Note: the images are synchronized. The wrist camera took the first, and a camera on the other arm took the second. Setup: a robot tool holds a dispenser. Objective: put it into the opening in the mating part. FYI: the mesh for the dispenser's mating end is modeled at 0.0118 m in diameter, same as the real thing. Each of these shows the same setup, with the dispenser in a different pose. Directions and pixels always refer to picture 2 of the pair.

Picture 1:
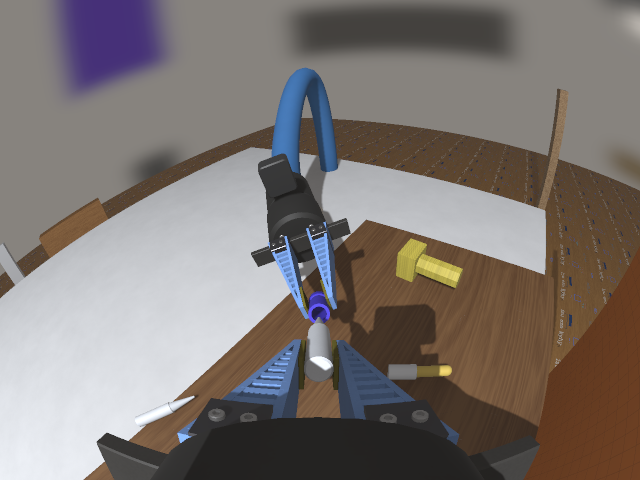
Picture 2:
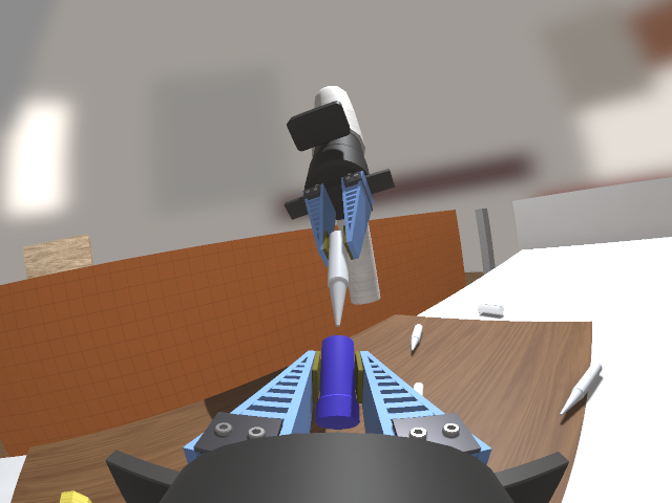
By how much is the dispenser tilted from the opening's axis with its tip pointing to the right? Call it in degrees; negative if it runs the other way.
0.0

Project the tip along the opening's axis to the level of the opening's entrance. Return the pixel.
[337, 344]

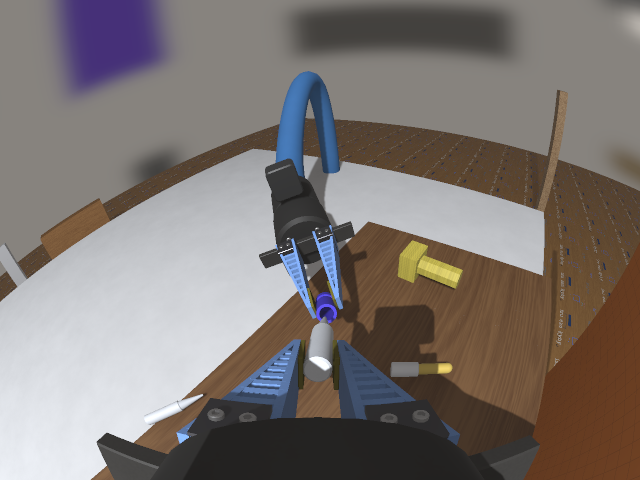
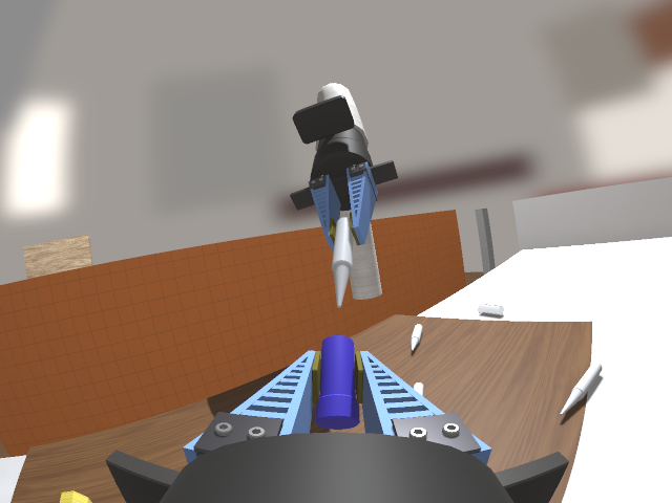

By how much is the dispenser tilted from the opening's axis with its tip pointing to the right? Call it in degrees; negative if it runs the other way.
-3.3

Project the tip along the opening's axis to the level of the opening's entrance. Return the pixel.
[339, 340]

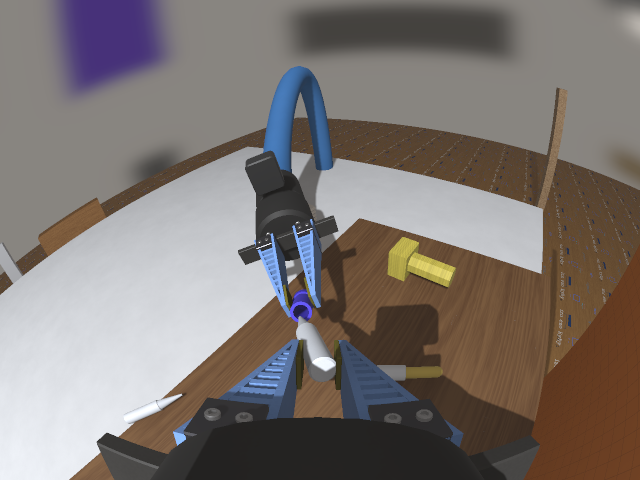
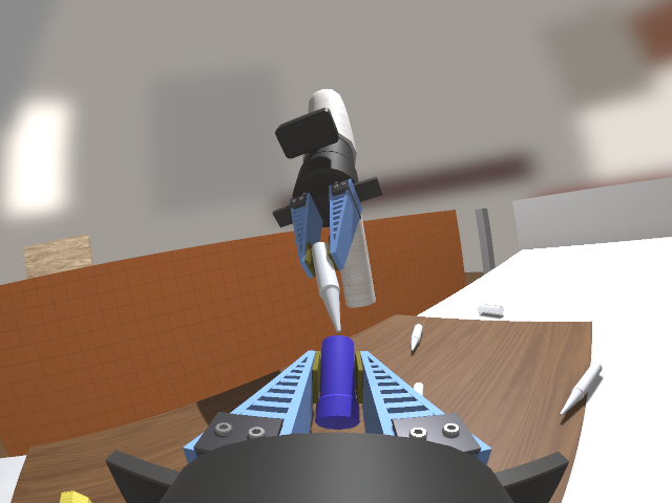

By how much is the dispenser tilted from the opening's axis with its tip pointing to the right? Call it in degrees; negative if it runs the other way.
10.0

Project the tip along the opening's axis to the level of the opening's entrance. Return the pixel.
[338, 345]
